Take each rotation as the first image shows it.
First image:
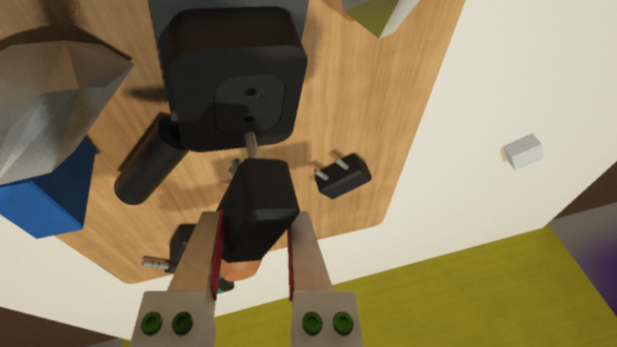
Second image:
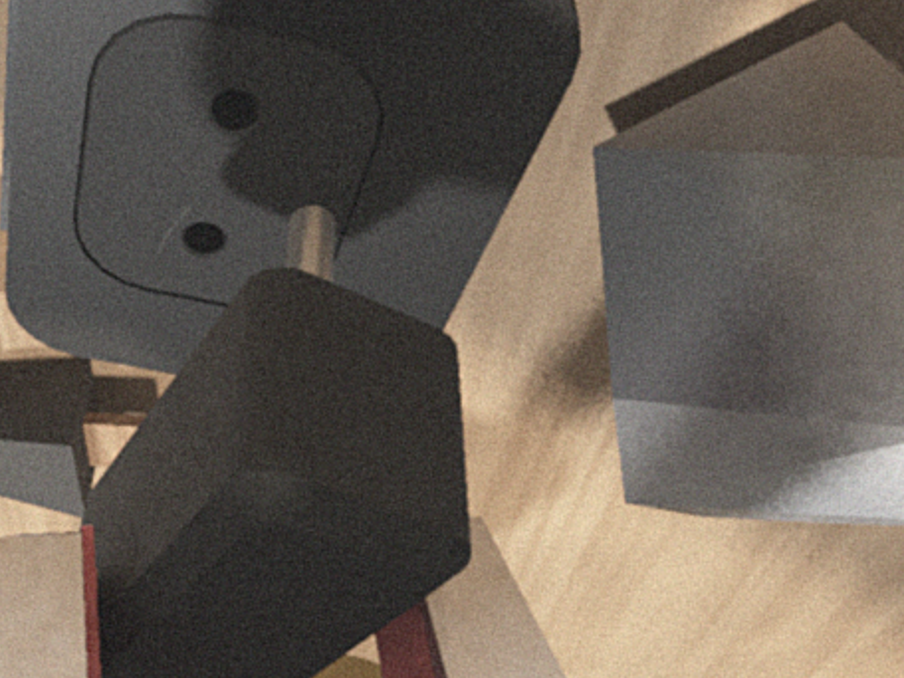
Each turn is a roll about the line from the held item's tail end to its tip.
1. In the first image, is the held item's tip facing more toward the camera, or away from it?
away
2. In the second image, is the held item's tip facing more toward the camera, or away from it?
away
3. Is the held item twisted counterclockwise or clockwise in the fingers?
clockwise
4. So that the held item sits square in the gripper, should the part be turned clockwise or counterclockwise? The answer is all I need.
counterclockwise
